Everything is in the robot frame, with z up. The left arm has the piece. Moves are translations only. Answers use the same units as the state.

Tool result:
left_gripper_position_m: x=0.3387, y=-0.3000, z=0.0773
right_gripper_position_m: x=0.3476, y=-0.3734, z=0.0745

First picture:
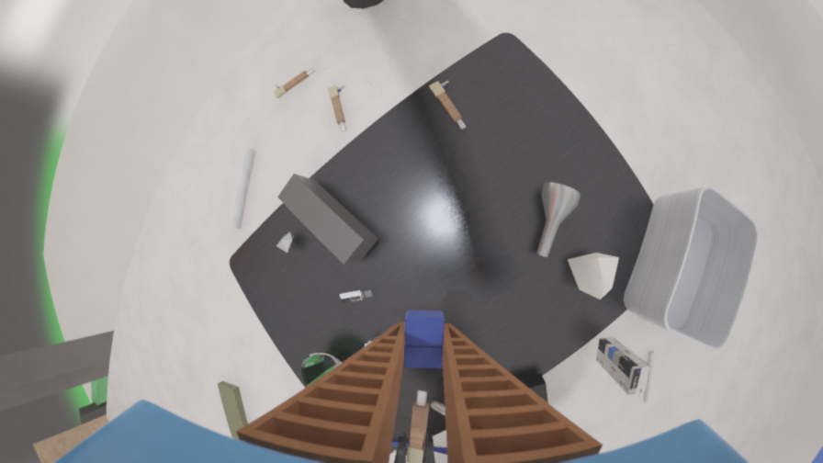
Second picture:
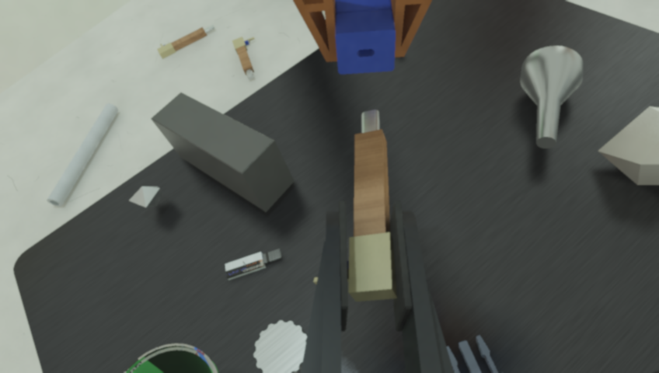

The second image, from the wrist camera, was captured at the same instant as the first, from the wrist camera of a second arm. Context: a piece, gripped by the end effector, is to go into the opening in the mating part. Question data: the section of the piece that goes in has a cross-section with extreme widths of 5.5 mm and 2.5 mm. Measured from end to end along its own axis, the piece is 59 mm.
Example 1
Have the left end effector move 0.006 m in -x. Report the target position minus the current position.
x=-0.0060, y=0.0000, z=0.0000
